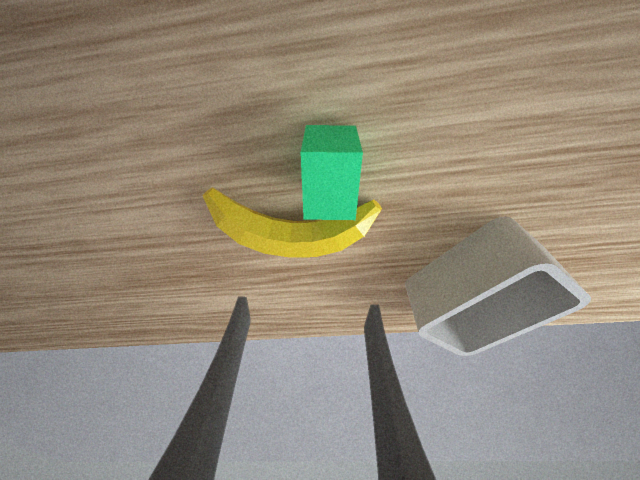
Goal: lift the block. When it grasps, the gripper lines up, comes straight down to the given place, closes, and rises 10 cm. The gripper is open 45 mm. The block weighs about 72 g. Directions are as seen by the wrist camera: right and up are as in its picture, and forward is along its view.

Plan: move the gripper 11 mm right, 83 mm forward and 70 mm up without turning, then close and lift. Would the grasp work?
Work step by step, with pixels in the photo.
Open fingertips: (296, 175) and (362, 180)
Their height above the table: 28 mm
Way in: clear.
The fingers overlap it by 21 mm from their tips.
Width at the pads: 35 mm
Once gripped, the pads press on it head-on.
Weight: about 72 g
Center of mass: (330, 171), 3 mm horizontally from the middle of where it's gripped
The pads can hold that.
Answer: Yes.

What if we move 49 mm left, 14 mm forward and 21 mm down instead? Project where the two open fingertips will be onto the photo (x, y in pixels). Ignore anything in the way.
(144, 347) and (249, 353)

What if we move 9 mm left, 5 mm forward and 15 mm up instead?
(230, 267) and (342, 274)

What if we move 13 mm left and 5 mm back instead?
(209, 311) and (334, 319)

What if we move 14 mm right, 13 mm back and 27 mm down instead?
(281, 400) and (416, 406)
